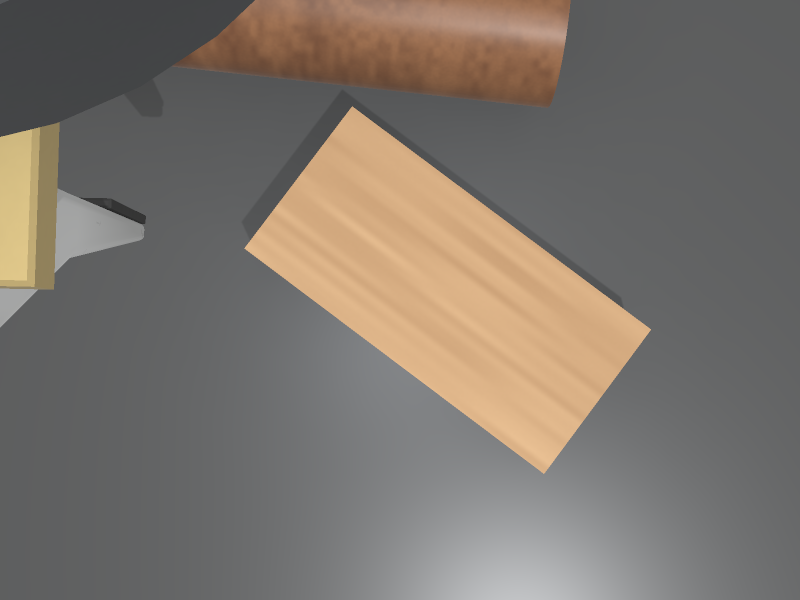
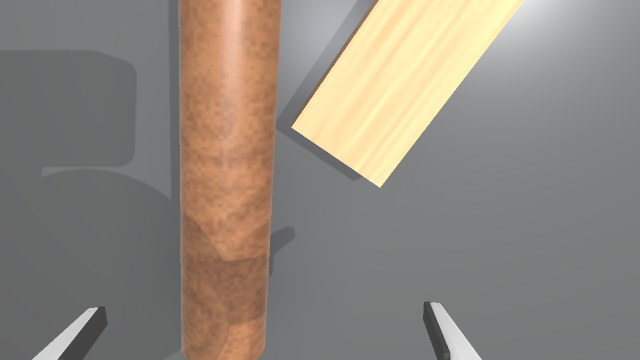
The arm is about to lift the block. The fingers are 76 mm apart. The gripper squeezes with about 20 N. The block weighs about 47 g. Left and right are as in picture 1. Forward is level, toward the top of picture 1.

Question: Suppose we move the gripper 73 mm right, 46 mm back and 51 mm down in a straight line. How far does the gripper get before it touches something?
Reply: All the way
